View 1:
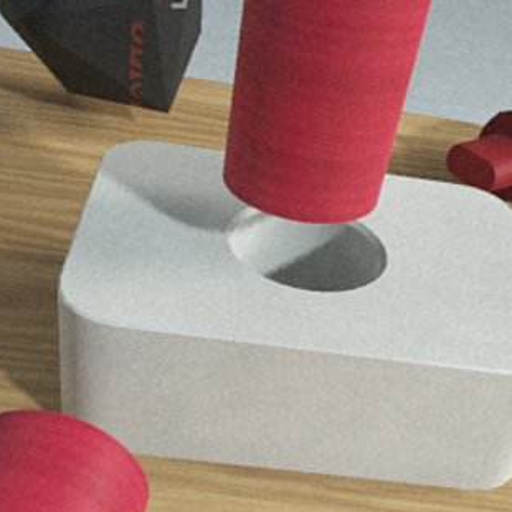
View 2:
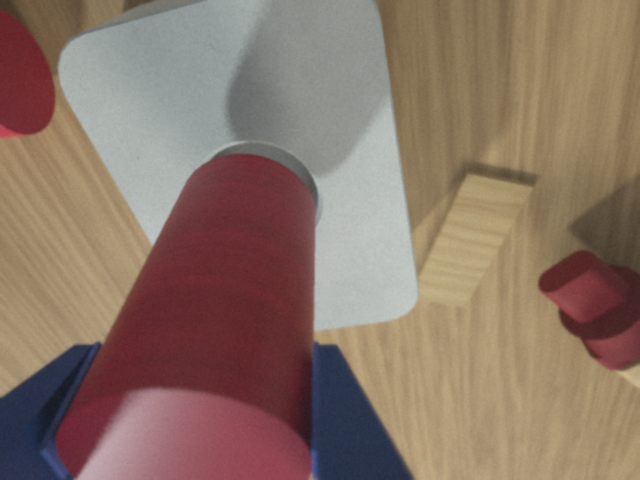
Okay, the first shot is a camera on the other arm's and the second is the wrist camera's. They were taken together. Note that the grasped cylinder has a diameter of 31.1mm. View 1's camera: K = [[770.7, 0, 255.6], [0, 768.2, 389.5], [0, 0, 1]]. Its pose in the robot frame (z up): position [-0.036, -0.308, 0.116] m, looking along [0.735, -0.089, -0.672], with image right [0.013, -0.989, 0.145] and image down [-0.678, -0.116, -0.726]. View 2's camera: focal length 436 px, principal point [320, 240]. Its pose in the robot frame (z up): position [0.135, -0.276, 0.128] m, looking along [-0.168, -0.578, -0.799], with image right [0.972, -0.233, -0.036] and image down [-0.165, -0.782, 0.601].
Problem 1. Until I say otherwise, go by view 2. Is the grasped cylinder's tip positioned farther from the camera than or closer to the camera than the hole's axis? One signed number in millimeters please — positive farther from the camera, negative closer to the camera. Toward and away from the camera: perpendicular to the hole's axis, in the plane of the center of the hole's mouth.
-3.7
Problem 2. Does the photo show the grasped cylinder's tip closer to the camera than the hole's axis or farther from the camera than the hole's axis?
Closer
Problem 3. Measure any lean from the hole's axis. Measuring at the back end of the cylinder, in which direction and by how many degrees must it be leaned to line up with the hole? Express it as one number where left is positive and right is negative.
+2°
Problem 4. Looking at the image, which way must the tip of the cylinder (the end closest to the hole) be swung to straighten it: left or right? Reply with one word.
right
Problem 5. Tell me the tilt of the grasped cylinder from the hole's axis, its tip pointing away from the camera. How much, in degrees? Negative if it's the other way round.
+1
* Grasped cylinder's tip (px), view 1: [300, 184]
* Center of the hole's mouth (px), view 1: [307, 243]
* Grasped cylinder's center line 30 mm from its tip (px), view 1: [331, 23]
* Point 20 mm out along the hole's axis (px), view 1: [327, 153]
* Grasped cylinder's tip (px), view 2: [248, 215]
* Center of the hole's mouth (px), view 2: [257, 201]
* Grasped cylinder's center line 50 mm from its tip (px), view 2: [200, 413]
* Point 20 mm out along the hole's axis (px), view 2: [244, 249]
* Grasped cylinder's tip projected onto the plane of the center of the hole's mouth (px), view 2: [256, 188]
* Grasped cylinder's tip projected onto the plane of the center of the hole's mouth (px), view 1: [289, 238]
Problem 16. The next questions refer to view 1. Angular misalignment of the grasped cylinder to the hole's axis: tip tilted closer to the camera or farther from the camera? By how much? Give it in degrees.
Closer, 2 degrees
